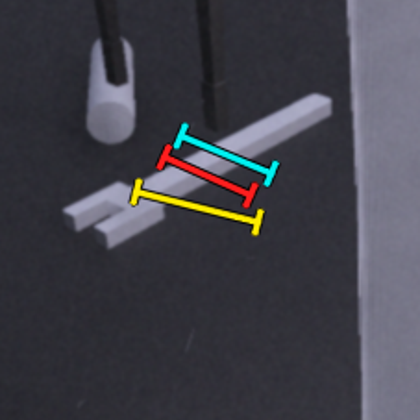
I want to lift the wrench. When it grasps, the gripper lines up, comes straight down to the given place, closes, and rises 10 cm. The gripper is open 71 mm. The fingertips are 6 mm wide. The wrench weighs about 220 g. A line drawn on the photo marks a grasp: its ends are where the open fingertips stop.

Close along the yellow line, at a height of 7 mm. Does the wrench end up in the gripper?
No
